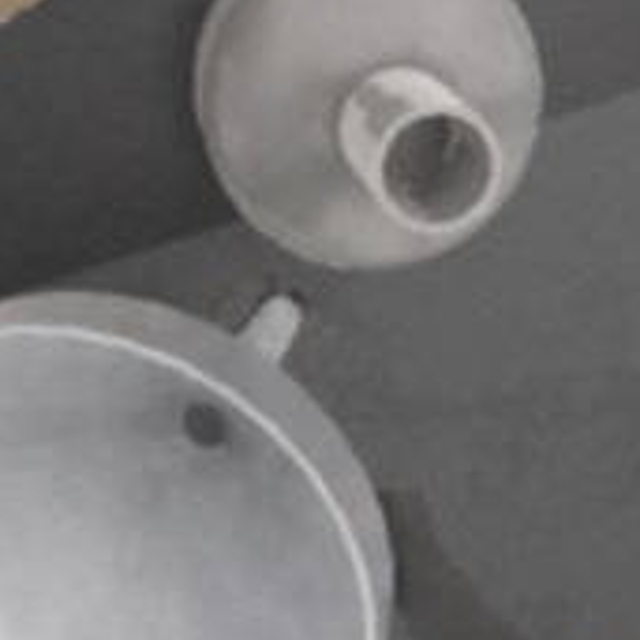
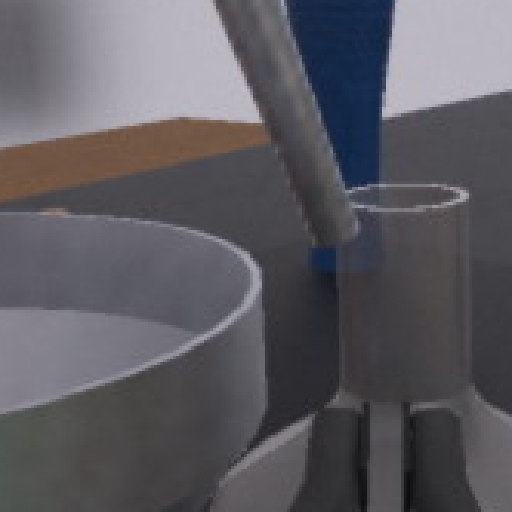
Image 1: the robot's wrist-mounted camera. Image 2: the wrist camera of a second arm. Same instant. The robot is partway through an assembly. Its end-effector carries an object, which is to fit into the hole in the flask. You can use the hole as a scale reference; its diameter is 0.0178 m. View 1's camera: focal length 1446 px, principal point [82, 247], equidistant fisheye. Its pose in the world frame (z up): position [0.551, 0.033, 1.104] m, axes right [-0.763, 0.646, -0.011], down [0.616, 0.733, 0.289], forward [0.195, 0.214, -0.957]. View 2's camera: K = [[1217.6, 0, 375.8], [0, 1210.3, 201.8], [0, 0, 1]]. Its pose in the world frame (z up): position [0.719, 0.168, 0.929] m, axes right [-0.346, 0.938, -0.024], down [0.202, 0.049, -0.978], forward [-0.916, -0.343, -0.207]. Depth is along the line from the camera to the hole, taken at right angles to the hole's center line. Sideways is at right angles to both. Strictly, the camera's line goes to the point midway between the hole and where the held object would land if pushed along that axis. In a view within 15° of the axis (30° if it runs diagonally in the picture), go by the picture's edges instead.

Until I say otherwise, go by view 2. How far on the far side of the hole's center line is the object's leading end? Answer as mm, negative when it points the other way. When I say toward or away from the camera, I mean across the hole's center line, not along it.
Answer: -32.2
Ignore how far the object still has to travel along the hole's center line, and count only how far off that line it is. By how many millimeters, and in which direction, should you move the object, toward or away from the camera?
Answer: 32.2 mm away from the camera
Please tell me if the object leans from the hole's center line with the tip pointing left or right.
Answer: right
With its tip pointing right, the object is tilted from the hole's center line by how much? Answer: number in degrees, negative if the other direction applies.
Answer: 17
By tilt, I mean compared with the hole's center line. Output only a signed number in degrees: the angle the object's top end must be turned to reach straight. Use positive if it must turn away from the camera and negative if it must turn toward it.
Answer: 11
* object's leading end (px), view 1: [280, 317]
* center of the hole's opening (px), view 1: [437, 169]
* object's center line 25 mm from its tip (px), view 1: [239, 377]
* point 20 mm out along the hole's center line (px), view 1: [469, 203]
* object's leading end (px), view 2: [336, 235]
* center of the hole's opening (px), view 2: [402, 196]
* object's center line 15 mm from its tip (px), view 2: [296, 132]
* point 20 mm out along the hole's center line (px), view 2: [399, 67]
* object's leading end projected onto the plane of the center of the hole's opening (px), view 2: [336, 248]
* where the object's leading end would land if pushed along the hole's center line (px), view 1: [279, 313]
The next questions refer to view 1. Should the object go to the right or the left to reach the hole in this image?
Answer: The right
